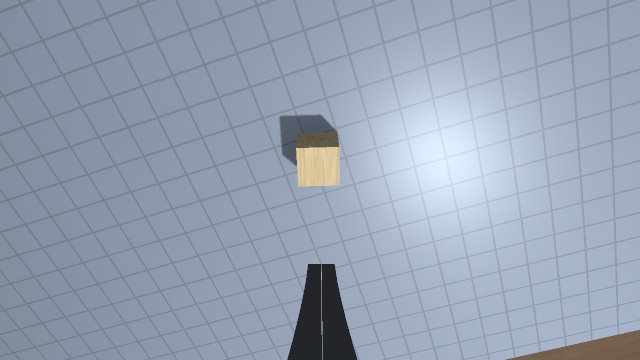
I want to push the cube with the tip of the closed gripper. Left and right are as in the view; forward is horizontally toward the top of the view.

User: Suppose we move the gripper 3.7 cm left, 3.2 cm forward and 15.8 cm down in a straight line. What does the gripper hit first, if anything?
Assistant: Nothing
